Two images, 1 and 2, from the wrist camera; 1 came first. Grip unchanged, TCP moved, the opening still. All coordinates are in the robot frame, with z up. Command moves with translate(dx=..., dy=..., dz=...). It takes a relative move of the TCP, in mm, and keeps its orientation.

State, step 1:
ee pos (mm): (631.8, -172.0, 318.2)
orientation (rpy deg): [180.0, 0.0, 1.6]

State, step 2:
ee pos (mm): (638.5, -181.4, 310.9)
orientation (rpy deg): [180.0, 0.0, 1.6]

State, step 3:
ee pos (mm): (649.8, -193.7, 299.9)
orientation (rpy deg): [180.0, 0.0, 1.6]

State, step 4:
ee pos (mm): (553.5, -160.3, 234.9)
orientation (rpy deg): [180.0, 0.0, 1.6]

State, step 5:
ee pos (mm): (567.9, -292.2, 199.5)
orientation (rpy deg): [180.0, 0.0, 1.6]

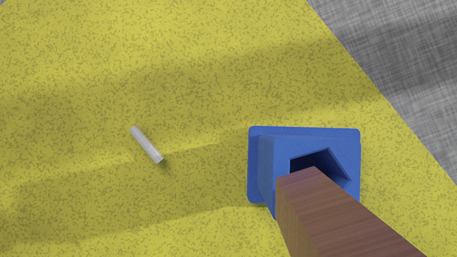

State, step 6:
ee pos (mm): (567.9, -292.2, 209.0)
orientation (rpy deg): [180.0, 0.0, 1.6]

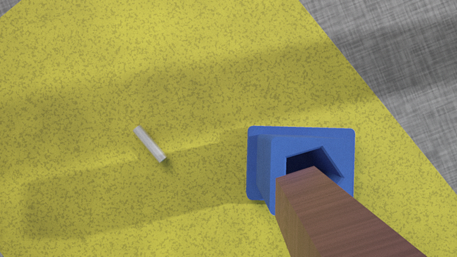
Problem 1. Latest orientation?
[180.0, 0.0, 1.6]
